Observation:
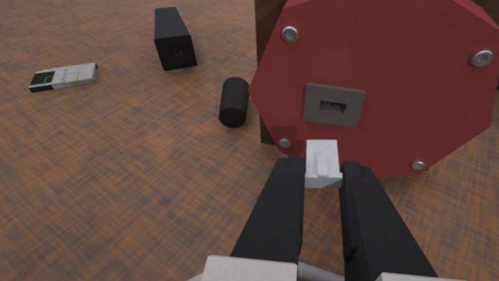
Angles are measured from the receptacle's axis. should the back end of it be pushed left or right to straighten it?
left

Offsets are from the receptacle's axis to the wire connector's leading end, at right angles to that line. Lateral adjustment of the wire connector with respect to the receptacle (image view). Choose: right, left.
Right

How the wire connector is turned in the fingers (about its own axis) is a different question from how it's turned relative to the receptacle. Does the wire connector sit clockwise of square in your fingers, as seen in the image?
No

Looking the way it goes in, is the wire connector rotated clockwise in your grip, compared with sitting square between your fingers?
No

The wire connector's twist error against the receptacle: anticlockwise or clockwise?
The twist error is anticlockwise.
